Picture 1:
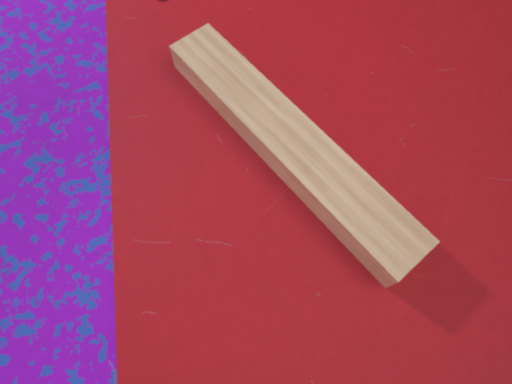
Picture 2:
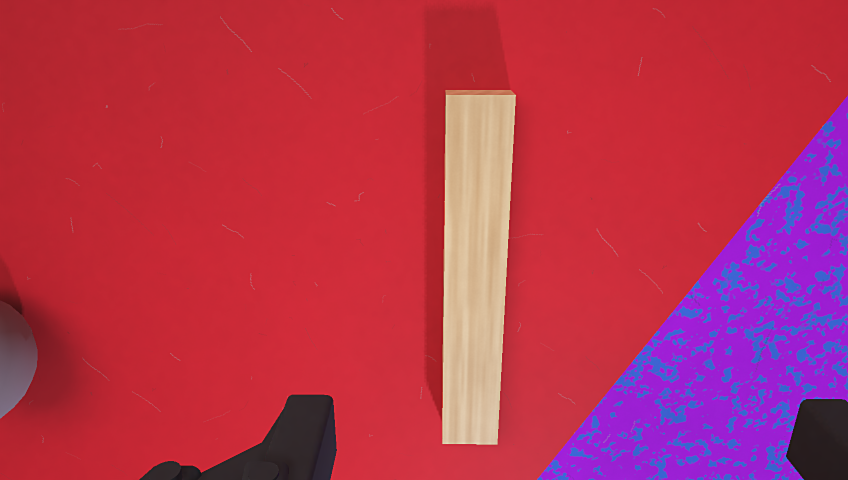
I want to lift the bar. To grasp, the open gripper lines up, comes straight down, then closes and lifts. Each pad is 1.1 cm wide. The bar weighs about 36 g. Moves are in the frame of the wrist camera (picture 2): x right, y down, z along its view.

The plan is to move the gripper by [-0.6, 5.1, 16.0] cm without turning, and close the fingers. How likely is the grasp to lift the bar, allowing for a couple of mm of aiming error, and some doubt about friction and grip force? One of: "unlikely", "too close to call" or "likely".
likely

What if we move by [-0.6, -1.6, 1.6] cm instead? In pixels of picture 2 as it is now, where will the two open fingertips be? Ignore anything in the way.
[319, 326] and [717, 329]

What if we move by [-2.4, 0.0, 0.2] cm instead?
[216, 421] and [663, 425]

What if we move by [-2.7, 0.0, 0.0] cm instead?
[193, 424] and [648, 428]
